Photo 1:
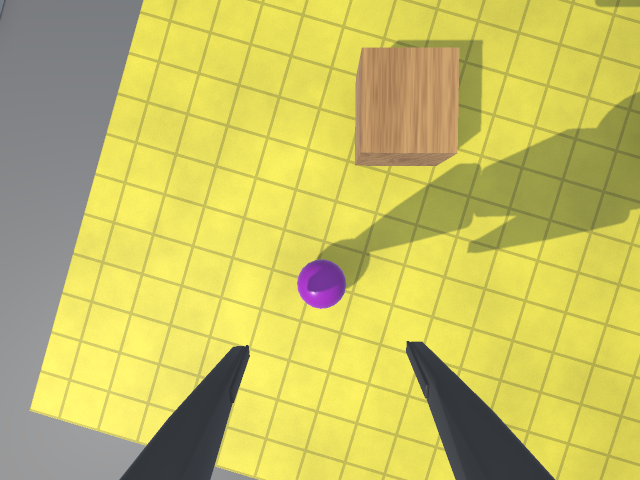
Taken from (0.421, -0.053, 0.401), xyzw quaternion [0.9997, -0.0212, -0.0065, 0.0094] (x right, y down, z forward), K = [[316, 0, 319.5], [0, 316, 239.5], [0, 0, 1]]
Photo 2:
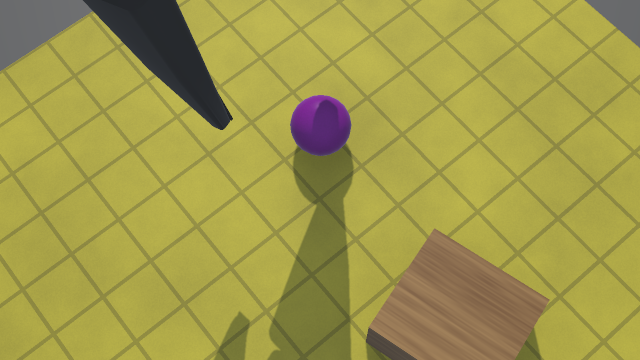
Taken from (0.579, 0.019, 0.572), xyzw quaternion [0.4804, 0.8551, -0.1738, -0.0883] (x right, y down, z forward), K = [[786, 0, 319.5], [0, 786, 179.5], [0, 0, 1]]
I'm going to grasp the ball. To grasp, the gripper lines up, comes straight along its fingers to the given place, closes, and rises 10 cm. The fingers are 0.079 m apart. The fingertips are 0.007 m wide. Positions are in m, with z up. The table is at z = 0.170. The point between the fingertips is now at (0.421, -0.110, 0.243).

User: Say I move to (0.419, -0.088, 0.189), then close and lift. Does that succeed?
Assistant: Yes

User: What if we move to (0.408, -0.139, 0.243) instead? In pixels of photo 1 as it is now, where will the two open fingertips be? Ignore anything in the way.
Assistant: (226, 407) and (382, 404)

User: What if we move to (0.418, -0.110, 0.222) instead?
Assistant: (253, 337) and (391, 333)

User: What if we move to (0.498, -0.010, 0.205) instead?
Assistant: (380, 161) and (509, 156)

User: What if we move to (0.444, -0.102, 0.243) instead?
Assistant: (295, 332) and (452, 327)

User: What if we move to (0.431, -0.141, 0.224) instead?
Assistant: (277, 391) and (416, 387)

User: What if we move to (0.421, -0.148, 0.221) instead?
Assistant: (261, 402) and (398, 398)

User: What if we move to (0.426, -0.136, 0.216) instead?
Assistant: (270, 376) and (404, 372)

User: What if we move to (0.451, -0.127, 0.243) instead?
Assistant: (310, 380) and (467, 376)
